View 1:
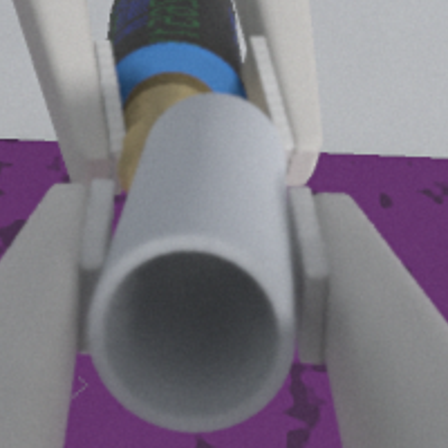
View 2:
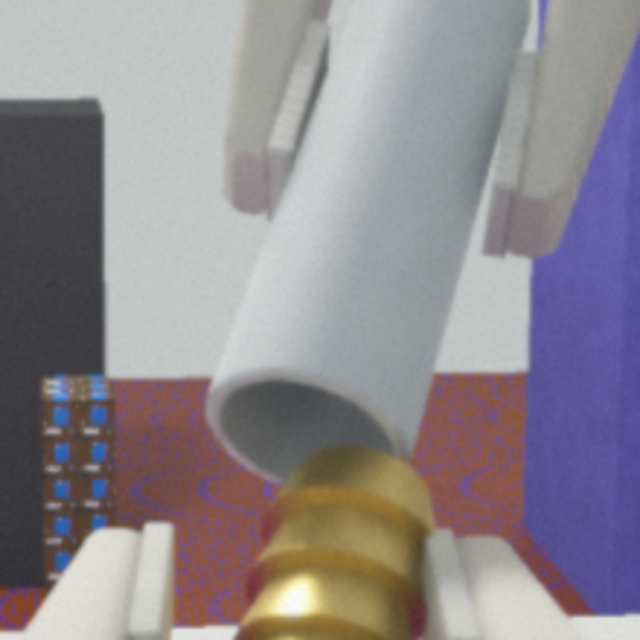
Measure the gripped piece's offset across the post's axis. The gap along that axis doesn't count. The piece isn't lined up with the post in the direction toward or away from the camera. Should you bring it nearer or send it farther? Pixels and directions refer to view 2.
Farther
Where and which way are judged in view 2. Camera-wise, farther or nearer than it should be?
Nearer
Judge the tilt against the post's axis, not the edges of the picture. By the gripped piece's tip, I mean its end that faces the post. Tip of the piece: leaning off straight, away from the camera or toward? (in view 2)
Away
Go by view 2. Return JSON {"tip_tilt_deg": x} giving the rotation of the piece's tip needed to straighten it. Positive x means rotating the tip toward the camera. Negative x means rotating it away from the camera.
{"tip_tilt_deg": 6}
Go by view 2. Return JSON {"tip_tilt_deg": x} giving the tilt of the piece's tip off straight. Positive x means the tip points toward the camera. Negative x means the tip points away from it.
{"tip_tilt_deg": -6}
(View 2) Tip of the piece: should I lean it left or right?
Right.
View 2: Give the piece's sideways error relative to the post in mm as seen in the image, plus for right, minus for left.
-5.4 mm
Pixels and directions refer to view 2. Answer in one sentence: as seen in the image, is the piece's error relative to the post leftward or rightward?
Its error is leftward.
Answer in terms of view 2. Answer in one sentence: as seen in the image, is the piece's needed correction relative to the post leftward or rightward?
Its needed correction is rightward.
